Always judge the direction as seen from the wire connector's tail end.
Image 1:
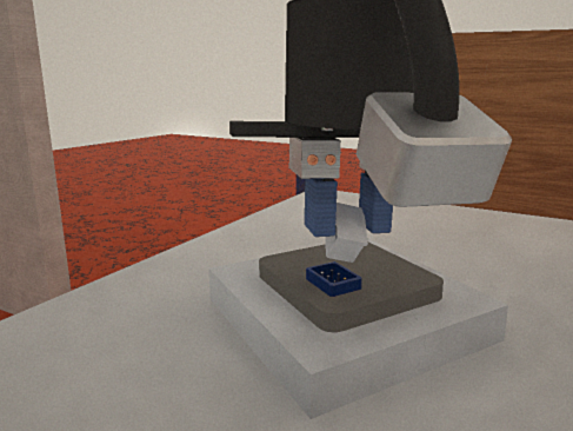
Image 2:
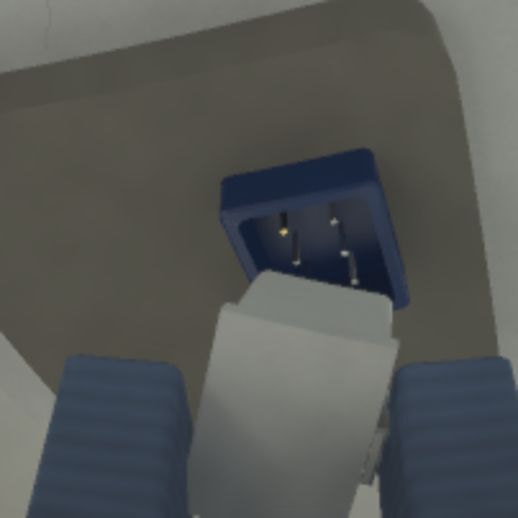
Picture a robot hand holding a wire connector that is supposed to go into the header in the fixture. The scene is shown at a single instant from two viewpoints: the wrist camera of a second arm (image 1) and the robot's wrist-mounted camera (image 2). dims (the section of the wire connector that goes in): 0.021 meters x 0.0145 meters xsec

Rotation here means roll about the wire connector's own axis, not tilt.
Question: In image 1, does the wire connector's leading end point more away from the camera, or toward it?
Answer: away
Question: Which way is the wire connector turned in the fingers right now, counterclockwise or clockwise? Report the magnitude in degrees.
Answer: clockwise, 11 degrees
